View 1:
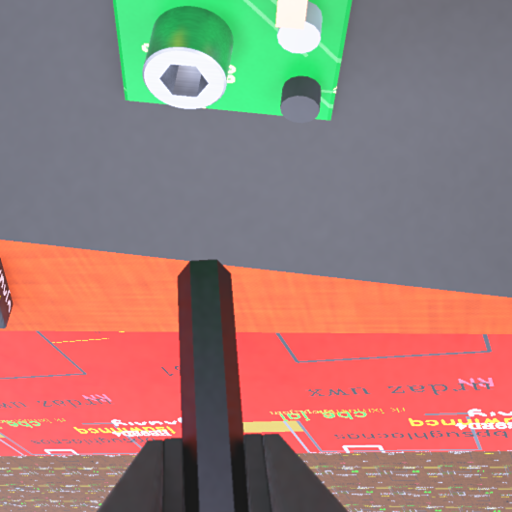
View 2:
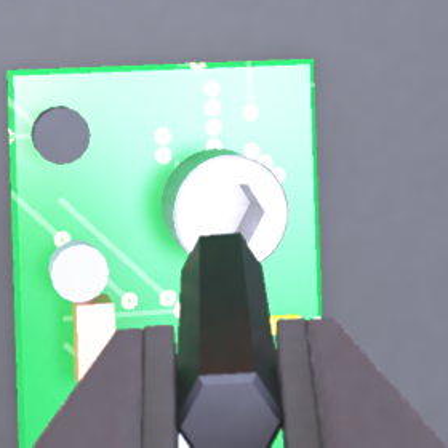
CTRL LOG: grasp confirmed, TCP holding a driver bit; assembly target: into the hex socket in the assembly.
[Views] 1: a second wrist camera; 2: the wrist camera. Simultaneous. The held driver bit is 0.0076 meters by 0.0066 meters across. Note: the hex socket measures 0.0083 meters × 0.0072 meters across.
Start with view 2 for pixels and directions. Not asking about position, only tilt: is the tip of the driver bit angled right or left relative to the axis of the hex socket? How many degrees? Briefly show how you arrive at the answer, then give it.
Tip at [221, 266]
30 mm back along its center line: [228, 387]
If it were straight, that would be at [301, 335]
The difference has a component of 71.4 px left
At about 13.59 px/mm, that's 71.4 / 13.59 = 5.3 mm
Its tail end leans asin(5.3 / 30) = 10° that way, so its tip points right
So: Right, 10°
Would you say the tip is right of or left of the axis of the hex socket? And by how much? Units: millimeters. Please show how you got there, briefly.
Tip at [221, 266], hex socket at [232, 213]
Gap along the axis ≈ 36.2 mm
Pushed straight in, it lands at [163, 216]
Its miss has a component of 69.0 px left
Scale that way ≈ 8.23 px/mm
Offset = 69.0 / 8.23 = 8.4 mm
So: Left, 8.4 mm
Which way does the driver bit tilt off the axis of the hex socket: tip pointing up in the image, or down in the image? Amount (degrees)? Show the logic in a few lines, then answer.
Tip at [221, 266]
30 mm back along its center line: [228, 387]
If it were straight, that would be at [301, 335]
The difference has a component of 50.9 px down in the image
At about 13.98 px/mm, that's 50.9 / 13.98 = 3.6 mm
Its tail end leans asin(3.6 / 30) = 7° that way, so its tip points up in the image
So: Up, 7°
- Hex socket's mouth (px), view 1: [183, 81]
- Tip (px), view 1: [204, 272]
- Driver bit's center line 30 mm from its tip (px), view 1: [214, 471]
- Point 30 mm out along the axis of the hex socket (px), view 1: [153, 229]
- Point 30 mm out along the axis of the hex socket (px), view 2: [292, 252]
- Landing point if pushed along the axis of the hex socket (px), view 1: [234, 86]
